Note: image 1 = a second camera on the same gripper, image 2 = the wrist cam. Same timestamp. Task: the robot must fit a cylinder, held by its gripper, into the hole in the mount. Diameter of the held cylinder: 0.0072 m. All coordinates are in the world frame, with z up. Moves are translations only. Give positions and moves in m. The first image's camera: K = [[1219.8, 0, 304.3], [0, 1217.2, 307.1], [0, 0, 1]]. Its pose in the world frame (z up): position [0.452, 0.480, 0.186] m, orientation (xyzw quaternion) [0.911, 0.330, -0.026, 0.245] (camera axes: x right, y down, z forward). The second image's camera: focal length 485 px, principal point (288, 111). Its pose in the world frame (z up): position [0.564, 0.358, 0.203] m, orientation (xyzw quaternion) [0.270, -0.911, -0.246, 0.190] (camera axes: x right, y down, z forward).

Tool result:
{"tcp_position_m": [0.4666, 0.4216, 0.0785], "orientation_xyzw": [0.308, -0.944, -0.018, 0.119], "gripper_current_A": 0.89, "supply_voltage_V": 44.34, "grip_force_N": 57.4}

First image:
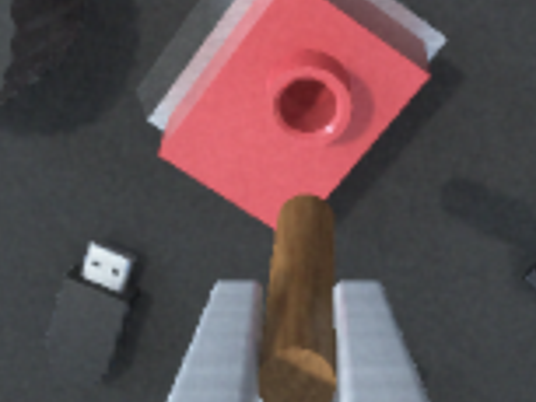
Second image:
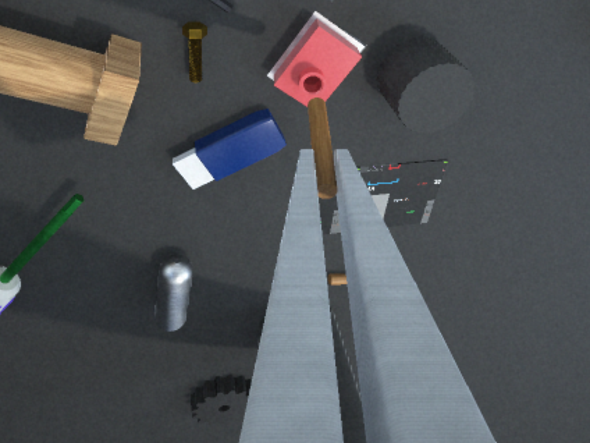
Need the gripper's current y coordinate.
0.4216
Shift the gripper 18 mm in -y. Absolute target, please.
[0.4666, 0.4036, 0.0785]
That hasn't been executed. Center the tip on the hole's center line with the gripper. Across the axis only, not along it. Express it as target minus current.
[-0.0022, 0.0022, 0.0005]
